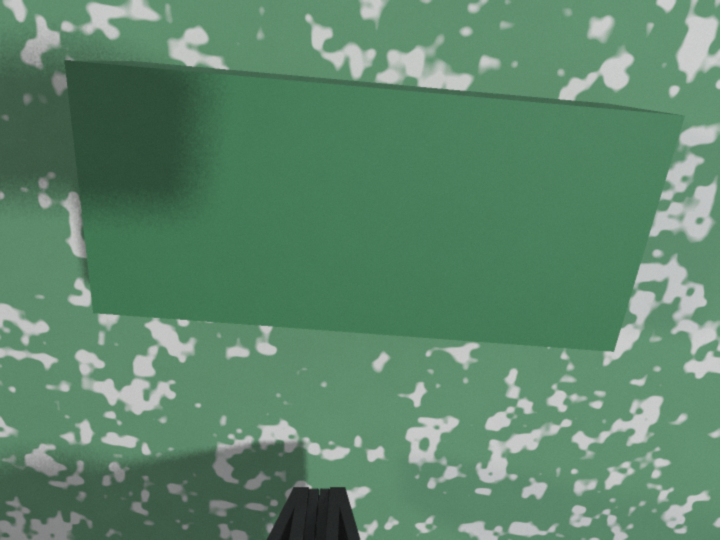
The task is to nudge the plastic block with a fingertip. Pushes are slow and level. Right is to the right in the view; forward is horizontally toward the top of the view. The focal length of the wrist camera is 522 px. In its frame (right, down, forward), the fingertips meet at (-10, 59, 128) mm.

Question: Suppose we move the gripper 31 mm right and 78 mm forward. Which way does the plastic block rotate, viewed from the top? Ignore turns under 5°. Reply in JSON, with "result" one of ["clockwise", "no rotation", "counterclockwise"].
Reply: {"result": "counterclockwise"}
